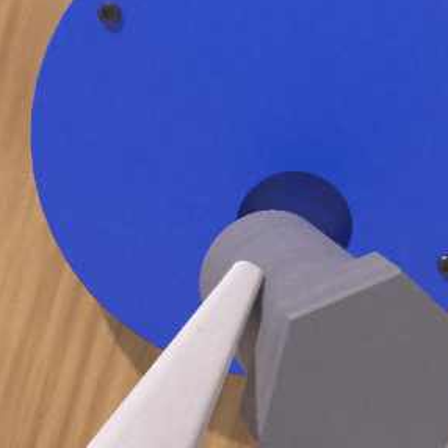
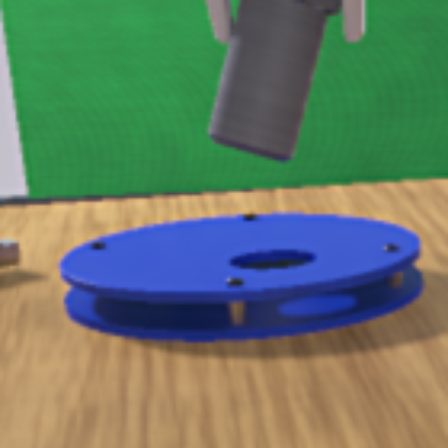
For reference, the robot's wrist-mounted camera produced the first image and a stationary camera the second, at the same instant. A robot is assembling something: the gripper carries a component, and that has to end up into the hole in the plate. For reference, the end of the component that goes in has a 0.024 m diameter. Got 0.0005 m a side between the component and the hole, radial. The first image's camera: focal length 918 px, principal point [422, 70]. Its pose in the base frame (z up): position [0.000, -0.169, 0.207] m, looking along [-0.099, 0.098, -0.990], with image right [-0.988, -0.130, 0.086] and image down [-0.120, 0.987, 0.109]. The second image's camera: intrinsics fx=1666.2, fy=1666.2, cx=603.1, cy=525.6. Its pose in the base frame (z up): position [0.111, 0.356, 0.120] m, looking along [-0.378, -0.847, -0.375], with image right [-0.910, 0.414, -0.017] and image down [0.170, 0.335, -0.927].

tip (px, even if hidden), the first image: [263, 272]
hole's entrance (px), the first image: [294, 228]
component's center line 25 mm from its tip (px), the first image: [307, 319]
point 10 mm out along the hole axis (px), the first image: [291, 242]
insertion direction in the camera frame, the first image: [-0.09, -0.11, 0.99]
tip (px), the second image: [249, 152]
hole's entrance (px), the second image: [273, 259]
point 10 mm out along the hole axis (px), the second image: [269, 224]
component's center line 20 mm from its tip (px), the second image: [266, 81]
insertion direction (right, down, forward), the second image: [0.02, 0.93, 0.38]
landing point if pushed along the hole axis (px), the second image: [259, 260]
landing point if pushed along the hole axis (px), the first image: [276, 225]
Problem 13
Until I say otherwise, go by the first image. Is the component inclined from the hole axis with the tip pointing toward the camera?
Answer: no
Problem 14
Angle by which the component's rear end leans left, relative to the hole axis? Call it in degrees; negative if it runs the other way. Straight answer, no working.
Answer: -19.8
